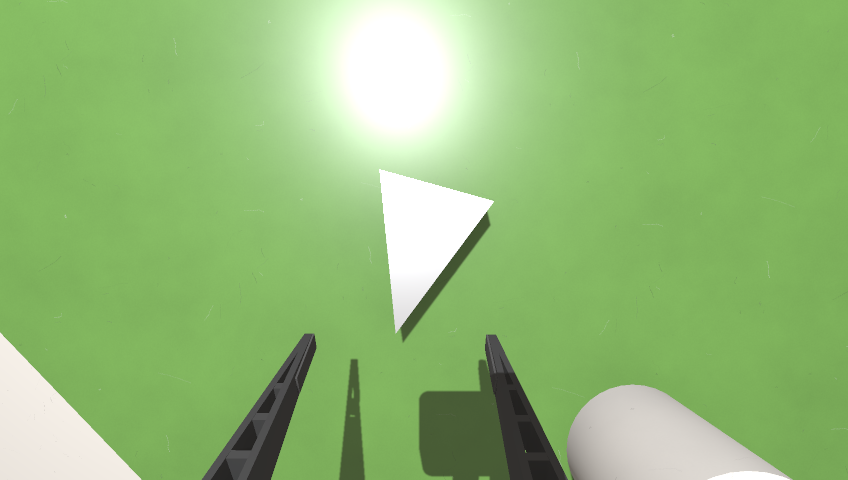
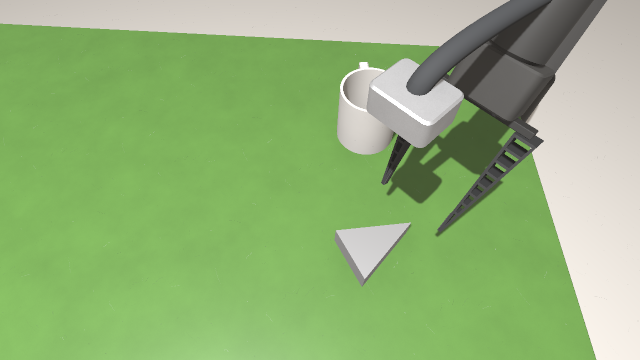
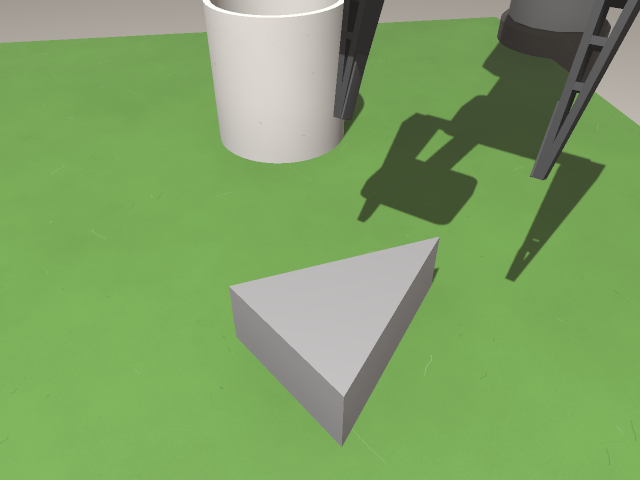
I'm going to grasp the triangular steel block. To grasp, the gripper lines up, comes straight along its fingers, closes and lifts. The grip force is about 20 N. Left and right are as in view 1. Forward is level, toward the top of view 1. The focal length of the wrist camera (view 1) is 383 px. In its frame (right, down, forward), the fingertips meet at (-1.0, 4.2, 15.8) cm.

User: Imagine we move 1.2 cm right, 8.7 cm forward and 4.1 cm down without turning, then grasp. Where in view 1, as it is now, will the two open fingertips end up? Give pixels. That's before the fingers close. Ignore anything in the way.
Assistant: (360, 150) and (497, 150)

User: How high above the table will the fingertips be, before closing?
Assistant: 3.1 cm

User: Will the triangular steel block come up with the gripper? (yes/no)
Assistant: no
